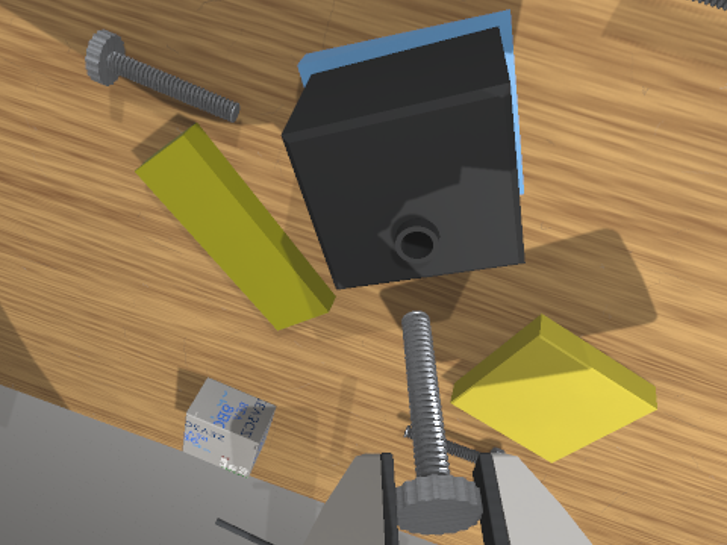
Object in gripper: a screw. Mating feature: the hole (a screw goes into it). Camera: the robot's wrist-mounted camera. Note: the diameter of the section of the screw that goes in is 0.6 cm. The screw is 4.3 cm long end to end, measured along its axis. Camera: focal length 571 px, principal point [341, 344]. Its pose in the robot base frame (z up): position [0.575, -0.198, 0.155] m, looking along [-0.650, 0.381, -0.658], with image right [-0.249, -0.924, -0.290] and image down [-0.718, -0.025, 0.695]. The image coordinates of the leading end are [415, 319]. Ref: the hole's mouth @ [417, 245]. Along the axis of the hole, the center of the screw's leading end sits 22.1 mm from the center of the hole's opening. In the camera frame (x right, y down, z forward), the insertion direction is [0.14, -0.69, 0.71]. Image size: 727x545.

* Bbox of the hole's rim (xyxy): [400, 231, 433, 258]
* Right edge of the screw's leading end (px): [429, 319]
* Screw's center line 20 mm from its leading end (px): [424, 398]
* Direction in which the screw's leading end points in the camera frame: [0.00, -0.76, 0.64]
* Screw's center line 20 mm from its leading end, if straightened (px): [410, 391]
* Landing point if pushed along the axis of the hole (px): [419, 258]

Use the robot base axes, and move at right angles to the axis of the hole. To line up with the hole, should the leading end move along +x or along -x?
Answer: +x

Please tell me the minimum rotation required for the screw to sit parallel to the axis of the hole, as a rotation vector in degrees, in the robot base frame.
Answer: [-6, 8, 1]

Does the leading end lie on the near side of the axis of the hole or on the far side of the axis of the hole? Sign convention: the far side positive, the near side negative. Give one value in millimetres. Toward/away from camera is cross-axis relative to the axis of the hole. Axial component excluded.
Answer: 3.5

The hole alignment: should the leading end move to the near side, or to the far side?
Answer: Near side

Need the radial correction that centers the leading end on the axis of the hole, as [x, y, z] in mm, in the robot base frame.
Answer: [3.6, 0.0, 0.0]

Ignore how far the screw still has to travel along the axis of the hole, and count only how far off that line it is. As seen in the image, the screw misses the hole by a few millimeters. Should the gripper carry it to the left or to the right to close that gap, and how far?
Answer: To the left, 0.8 mm

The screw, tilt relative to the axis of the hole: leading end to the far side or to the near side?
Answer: Near side

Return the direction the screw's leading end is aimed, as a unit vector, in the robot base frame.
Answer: [0.13, 0.26, -0.96]

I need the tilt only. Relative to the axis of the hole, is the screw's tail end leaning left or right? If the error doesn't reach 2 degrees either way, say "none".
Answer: Right
